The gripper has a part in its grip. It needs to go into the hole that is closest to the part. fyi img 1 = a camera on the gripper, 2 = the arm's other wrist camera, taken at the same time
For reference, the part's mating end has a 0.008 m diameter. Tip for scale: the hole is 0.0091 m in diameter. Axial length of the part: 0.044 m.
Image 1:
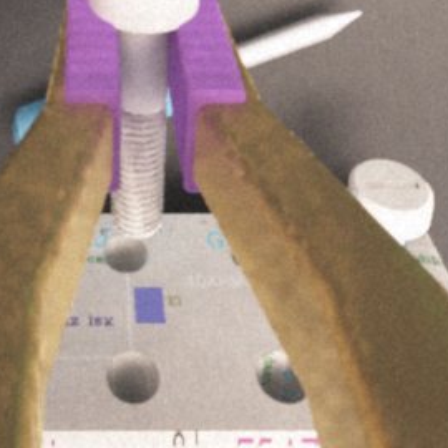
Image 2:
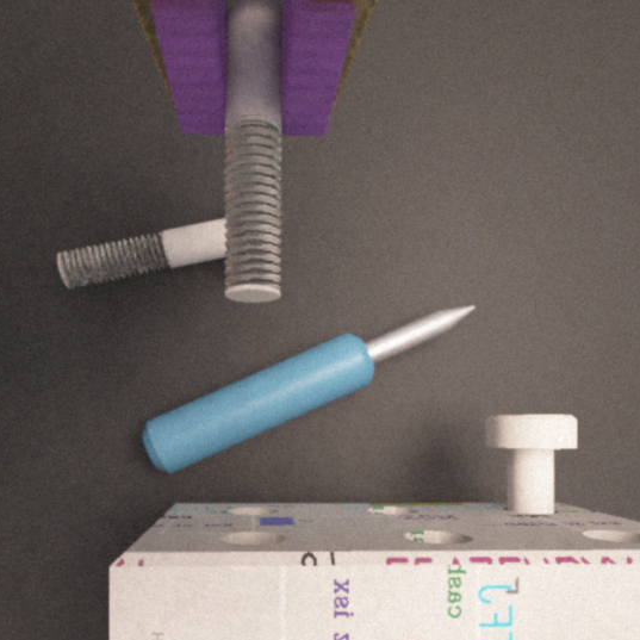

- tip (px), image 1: (136, 219)
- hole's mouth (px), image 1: (133, 377)
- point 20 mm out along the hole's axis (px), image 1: (135, 287)
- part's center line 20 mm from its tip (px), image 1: (140, 112)
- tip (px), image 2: (253, 296)
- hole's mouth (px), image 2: (253, 537)
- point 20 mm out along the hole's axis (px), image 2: (253, 390)
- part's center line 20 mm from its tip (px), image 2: (253, 151)
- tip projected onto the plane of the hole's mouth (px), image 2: (252, 536)
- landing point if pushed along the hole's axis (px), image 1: (132, 371)
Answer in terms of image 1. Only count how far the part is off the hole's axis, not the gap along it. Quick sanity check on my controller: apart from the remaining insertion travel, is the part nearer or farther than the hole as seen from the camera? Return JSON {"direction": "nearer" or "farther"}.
{"direction": "farther"}
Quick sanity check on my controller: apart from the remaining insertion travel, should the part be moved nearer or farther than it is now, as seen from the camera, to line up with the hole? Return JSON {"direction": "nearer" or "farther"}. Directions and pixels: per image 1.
{"direction": "nearer"}
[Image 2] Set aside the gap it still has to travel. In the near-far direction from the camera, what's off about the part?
It's too far from the camera.
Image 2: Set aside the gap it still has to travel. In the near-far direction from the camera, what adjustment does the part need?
Move it nearer the camera.
